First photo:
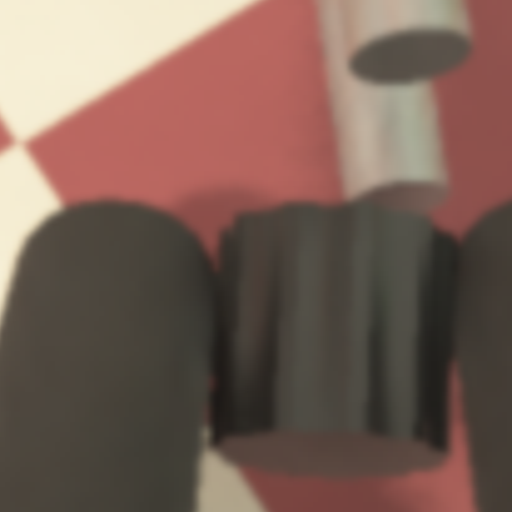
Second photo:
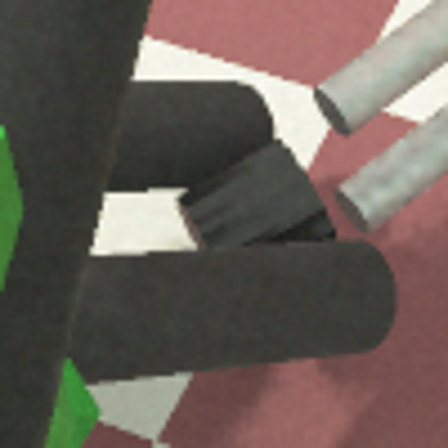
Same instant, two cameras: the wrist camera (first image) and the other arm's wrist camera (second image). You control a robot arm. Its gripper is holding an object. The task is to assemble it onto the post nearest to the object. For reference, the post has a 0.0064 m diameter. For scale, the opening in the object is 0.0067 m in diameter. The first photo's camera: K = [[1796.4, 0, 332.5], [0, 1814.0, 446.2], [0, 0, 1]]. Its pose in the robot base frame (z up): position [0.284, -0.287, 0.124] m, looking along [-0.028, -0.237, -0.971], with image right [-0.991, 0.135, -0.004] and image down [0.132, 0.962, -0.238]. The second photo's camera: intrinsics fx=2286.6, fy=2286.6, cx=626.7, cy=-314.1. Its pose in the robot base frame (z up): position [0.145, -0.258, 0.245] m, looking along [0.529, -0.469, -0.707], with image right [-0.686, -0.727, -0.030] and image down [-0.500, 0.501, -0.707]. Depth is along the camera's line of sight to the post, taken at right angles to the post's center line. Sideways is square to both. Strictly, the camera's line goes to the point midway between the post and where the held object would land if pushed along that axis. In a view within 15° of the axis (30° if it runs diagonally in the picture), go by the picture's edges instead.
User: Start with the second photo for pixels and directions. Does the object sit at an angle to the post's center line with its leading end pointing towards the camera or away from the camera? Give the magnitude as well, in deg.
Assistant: towards, 7°

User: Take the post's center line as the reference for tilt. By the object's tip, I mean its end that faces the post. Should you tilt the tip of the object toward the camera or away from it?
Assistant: away

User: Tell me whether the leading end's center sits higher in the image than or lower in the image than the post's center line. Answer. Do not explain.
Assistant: higher

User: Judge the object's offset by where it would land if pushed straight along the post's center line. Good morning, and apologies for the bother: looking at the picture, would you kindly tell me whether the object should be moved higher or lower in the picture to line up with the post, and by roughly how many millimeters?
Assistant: Lower, by 4.5 mm

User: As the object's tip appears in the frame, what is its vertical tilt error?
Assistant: Tip tilted down

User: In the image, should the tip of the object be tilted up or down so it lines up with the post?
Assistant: up
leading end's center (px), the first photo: x=337, y=239
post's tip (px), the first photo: x=398, y=200
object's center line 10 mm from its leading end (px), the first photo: x=331, y=403
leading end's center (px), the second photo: x=308, y=194
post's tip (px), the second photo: x=352, y=211
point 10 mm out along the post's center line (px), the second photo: x=281, y=266
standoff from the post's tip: 2.7 mm
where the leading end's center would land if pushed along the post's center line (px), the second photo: x=327, y=180
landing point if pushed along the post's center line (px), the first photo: x=331, y=197

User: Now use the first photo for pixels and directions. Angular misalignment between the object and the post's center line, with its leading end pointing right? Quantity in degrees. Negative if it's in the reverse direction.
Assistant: 10

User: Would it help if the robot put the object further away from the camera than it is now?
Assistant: Yes
